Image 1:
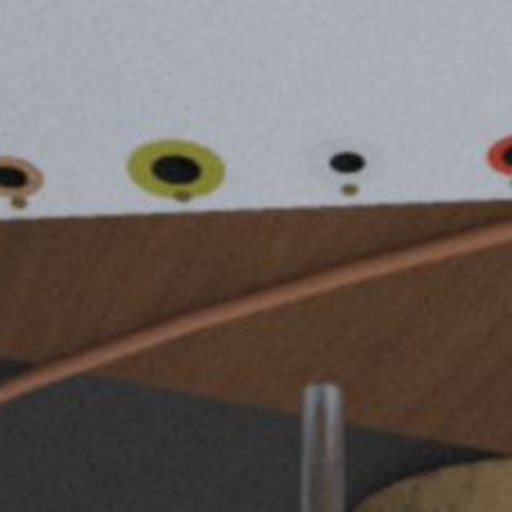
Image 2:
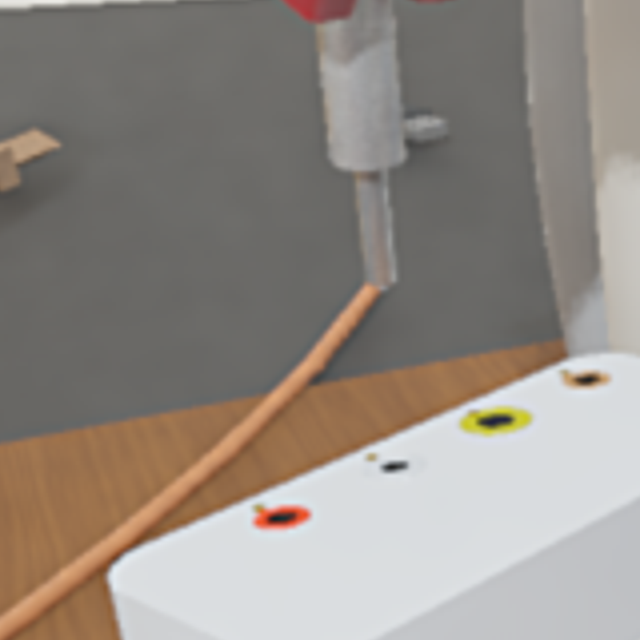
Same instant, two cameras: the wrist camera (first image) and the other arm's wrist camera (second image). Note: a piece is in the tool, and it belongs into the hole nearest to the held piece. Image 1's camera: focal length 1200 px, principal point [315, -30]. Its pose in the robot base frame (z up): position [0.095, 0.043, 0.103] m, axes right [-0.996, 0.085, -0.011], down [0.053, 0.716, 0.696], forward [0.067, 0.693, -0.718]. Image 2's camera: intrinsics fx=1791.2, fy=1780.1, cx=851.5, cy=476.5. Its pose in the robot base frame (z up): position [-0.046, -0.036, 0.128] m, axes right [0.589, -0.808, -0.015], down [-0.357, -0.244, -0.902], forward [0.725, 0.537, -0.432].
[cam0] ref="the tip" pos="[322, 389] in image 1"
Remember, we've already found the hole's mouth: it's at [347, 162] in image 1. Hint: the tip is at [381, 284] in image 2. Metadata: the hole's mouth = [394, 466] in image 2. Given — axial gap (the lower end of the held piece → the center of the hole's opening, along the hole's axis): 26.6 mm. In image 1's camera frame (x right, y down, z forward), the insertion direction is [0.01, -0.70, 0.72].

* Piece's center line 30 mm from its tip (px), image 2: [359, 69]

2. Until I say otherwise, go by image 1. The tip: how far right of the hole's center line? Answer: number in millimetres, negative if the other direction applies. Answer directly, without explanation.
-3

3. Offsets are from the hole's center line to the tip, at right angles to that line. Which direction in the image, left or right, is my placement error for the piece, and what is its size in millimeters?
Left, 3 mm
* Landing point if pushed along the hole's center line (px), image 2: [405, 458]

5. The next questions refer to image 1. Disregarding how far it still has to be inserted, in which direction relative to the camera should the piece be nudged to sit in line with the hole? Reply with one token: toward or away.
toward

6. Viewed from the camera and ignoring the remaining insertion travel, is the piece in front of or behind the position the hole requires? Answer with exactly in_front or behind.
behind
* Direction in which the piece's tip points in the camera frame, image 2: [-0.03, 0.88, 0.48]
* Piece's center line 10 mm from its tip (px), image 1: [322, 488]
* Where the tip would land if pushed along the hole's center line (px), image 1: [323, 168]
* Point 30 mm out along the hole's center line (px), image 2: [367, 267]
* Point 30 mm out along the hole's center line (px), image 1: [349, 417]
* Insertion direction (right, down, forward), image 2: [0.01, 0.90, 0.43]

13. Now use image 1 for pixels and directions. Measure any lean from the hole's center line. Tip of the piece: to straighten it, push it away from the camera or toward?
Toward

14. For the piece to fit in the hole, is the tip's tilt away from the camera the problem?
Yes

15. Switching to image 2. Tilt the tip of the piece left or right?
Right
